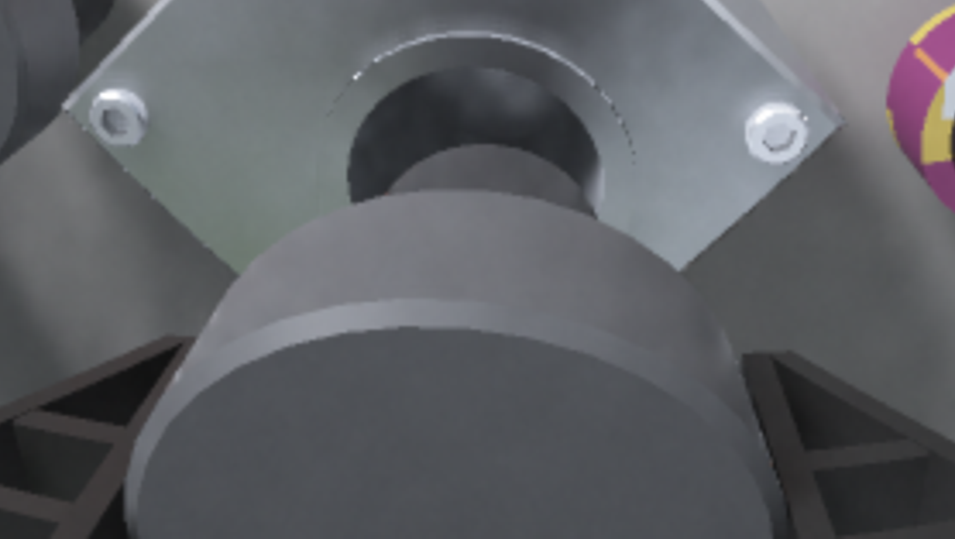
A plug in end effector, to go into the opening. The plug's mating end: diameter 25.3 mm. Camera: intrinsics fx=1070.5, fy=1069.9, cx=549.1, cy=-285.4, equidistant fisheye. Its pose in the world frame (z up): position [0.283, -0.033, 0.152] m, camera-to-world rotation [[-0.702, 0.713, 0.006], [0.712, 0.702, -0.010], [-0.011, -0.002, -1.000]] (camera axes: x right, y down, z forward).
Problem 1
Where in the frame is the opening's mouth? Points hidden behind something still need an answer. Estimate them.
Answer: (474, 185)

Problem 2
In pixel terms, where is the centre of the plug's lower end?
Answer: (487, 249)

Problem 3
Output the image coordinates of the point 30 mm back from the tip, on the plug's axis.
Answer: (466, 434)

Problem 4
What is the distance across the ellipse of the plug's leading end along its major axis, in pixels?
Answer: 230 px

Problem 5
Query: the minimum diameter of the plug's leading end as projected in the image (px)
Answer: 199 px

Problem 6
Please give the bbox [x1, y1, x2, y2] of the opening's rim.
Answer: [347, 67, 602, 292]

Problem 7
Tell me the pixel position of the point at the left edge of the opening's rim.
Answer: (348, 162)

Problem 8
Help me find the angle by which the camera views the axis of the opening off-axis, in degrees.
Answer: 25.5°

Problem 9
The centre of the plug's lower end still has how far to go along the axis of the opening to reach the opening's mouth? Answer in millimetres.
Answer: 13.9 mm

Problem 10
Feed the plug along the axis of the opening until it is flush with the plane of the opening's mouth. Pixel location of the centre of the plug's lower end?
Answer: (496, 185)

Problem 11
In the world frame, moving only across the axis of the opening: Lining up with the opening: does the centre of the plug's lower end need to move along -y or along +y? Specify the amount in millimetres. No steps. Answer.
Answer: -y, 1.6 mm

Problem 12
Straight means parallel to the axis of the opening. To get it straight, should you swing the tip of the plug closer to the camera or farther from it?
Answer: closer

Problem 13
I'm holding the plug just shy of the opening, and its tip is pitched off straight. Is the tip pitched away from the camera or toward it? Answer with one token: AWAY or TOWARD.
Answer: AWAY

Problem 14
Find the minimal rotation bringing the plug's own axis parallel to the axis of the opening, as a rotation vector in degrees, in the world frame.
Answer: [-2, 4, 0]

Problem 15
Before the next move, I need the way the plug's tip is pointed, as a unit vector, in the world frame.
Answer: [0.06, 0.03, -1.00]

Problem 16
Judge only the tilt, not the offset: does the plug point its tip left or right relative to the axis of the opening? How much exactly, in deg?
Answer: Left, 0.6°

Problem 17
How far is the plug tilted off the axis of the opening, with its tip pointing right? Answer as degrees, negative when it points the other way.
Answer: -0.6

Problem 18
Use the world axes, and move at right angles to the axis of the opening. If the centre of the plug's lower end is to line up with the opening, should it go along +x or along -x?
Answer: +x

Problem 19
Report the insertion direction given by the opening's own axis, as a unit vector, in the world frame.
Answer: [0.00, 0.00, -1.00]
